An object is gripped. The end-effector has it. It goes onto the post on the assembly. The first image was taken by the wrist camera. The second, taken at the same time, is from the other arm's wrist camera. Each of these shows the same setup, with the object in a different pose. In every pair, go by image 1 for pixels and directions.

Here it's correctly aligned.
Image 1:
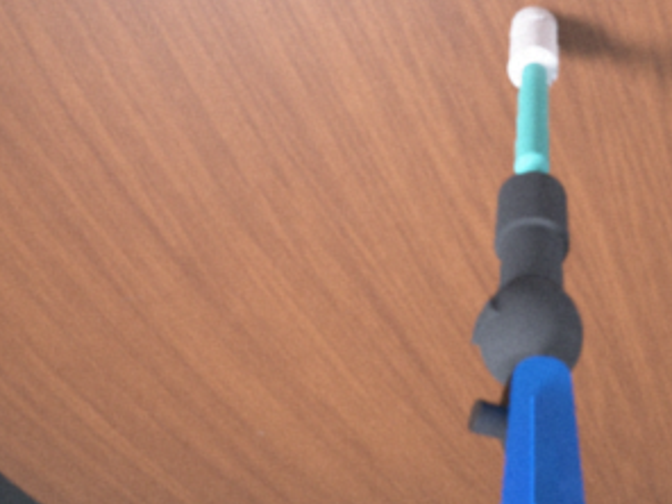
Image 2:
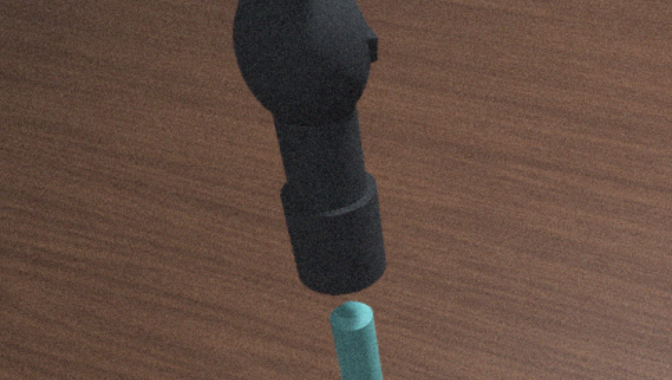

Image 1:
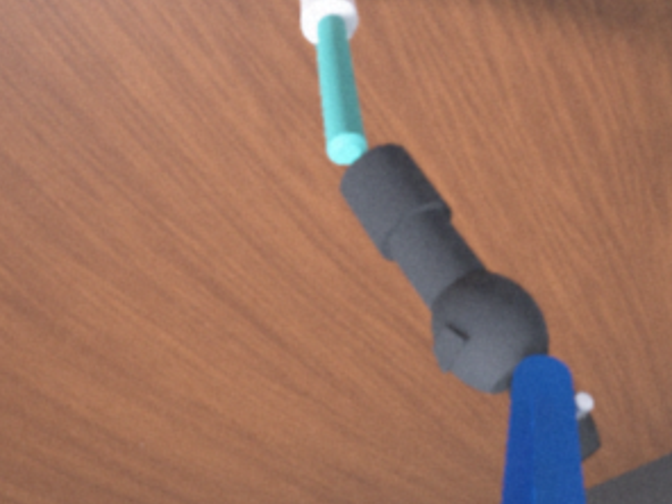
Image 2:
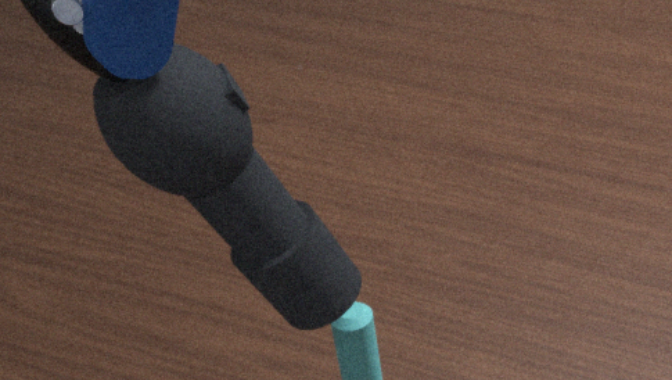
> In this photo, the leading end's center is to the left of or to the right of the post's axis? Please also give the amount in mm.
4 mm right
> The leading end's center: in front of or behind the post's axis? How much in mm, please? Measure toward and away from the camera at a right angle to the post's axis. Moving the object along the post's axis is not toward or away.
1 mm behind
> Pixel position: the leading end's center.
[374, 172]
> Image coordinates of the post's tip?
[348, 154]
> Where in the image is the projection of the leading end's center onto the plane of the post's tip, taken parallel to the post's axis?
[370, 153]

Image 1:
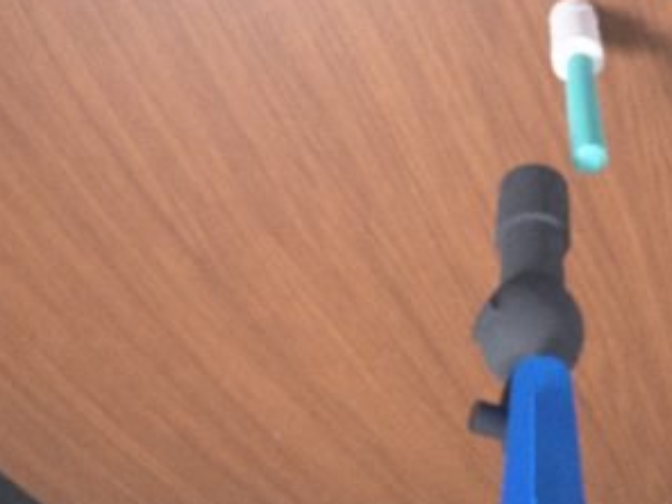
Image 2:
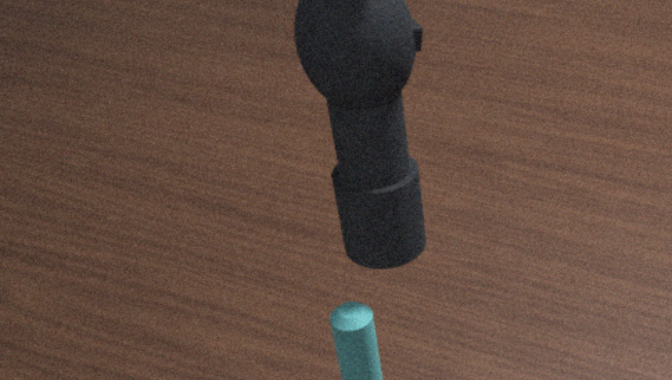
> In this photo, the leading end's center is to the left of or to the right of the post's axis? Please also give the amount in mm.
13 mm left
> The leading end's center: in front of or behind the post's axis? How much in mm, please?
2 mm behind
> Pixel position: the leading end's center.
[533, 190]
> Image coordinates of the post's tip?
[590, 163]
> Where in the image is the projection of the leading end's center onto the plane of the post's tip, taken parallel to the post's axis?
[533, 174]
